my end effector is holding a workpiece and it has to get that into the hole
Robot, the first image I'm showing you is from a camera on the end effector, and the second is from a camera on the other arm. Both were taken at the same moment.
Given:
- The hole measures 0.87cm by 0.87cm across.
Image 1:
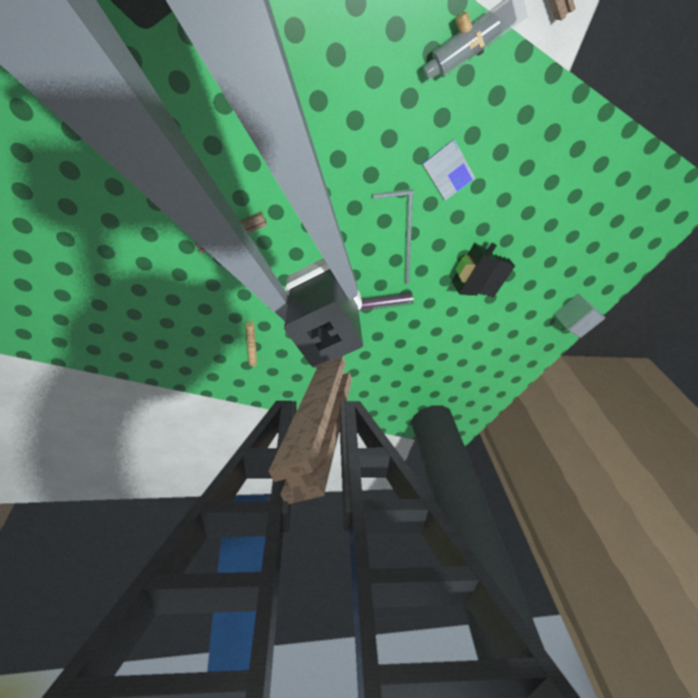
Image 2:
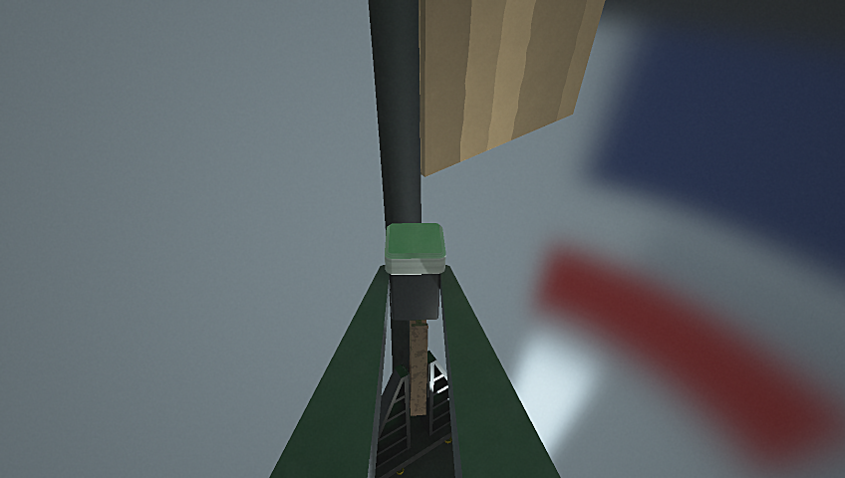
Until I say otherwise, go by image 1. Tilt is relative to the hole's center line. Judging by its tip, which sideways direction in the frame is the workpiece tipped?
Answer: Right

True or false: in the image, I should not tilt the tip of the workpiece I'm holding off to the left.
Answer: False

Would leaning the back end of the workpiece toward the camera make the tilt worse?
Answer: Yes

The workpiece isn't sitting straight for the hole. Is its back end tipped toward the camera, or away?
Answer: Toward

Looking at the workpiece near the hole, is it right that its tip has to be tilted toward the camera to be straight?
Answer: Yes

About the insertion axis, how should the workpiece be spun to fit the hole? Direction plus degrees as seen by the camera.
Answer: CCW 6.1°

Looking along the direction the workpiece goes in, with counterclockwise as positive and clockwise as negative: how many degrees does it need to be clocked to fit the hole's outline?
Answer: 6.1°

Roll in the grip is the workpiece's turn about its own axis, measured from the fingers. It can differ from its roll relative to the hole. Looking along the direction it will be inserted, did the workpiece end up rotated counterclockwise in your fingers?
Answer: Yes

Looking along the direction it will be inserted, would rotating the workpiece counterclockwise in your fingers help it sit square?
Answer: No

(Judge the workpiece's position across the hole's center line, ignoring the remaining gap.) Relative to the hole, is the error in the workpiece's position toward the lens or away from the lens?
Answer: Away from the lens

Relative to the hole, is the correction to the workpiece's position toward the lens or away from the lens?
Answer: Toward the lens

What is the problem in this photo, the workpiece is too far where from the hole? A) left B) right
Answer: B

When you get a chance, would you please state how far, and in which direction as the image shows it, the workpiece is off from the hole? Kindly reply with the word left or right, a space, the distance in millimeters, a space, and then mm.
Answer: right 3 mm

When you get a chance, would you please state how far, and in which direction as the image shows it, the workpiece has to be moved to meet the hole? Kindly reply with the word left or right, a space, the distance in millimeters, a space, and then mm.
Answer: left 3 mm
